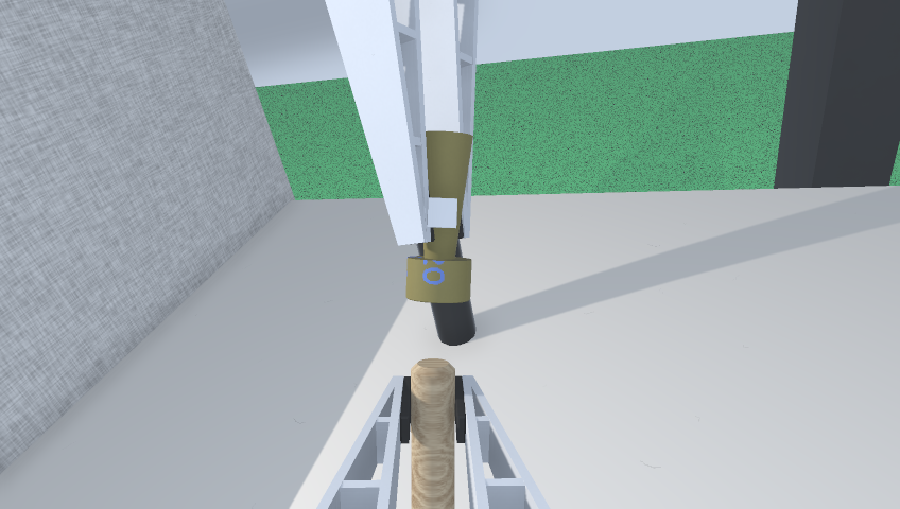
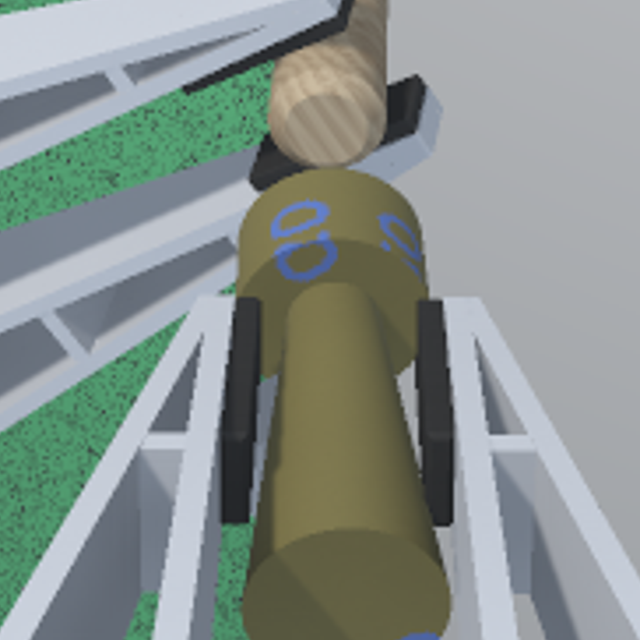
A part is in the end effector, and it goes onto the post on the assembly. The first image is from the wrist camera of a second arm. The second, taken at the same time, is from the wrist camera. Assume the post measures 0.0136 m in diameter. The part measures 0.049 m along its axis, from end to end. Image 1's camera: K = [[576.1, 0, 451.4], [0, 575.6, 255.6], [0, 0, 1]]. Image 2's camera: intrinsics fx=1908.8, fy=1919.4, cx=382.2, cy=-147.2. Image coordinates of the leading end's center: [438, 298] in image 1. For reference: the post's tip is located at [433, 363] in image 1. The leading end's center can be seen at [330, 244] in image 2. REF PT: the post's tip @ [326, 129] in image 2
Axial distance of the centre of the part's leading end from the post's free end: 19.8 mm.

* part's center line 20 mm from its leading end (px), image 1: [440, 232]
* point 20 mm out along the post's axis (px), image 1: [433, 298]
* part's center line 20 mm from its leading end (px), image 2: [336, 373]
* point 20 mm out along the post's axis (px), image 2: [319, 236]
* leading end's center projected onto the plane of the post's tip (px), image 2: [336, 138]
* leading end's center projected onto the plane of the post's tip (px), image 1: [438, 362]
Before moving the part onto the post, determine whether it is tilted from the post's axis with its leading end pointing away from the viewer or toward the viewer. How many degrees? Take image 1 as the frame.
3° toward
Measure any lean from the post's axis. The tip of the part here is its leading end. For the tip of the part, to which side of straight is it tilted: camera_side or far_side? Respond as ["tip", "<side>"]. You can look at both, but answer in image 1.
["tip", "camera_side"]
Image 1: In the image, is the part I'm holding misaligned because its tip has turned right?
No
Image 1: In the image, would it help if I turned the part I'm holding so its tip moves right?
Yes
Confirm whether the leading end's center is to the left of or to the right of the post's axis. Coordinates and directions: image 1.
right
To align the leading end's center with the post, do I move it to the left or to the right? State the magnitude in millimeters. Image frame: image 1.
2 mm left
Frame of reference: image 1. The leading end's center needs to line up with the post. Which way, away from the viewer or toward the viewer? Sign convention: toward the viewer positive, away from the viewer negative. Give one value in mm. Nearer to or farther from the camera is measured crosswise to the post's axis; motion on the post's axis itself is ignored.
0
